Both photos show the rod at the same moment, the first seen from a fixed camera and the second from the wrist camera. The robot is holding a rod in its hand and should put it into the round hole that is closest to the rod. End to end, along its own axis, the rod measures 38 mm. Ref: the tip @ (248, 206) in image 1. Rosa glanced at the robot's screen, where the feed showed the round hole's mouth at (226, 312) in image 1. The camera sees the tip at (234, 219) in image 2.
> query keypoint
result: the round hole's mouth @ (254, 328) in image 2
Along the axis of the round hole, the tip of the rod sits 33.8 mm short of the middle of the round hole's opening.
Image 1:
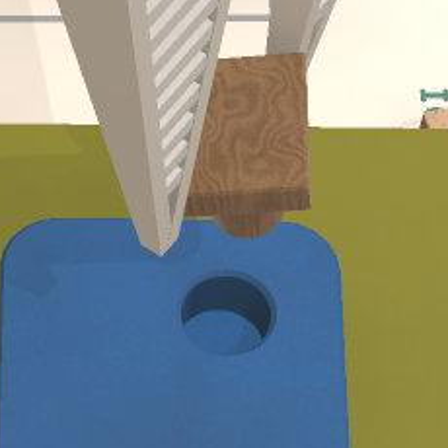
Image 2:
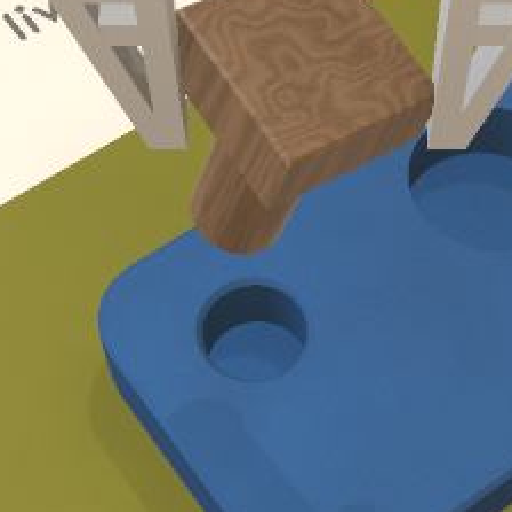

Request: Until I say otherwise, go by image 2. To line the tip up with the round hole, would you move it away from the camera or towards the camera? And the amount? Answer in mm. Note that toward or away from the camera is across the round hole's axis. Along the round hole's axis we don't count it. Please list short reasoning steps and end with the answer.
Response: Image 2: tip at (234, 219), round hole at (254, 328)
Image 1: tip at (248, 206), round hole at (226, 312)
Let g be the gap along the axis, d the offset away from image 2's camera, and s the offset to the right in image 2
s ≈ -1.7 mm
In image 2 it looks 15.2 mm out along the axis: 0.46 g + 0.89 d + 0.01 s = 15.2
In image 1 it looks 18.7 mm out along the axis: 0.51 g - 0.3 d - 0.81 s = 18.7
Solving: g = 33.8 mm, d = -0.4 mm
So: 0.4 mm away
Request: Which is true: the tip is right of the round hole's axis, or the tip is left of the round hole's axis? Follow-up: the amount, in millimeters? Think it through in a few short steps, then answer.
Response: Tip at (234, 219), round hole at (254, 328)
Gap along the axis ≈ 33.8 mm
Pushed straight in, it lands at (244, 331)
Its miss has a component of 10.9 px left
Scale that way ≈ 6.28 px/mm
Offset = 10.9 / 6.28 = 1.7 mm
So: 1.7 mm left
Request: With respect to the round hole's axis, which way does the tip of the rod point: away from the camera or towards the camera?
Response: away
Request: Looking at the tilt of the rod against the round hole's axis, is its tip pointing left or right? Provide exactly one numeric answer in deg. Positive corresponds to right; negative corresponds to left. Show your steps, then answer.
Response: Tip at (234, 219)
30 mm back along its center line: (293, 92)
If it were straight, that would be at (222, 84)
The difference has a component of 71.1 px right
At about 8.44 px/mm, that's 71.1 / 8.44 = 8.4 mm
Its back end leans asin(8.4 / 30) = 16° that way, so its tip points left
So: -16
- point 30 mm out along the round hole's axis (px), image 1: (242, 226)
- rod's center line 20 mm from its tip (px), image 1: (240, 165)
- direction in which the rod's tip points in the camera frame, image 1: [0.21, 0.20, 0.96]
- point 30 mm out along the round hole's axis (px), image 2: (247, 230)
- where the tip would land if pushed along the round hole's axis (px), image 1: (230, 304)
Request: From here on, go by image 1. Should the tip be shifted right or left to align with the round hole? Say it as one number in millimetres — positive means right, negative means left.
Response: -0.4
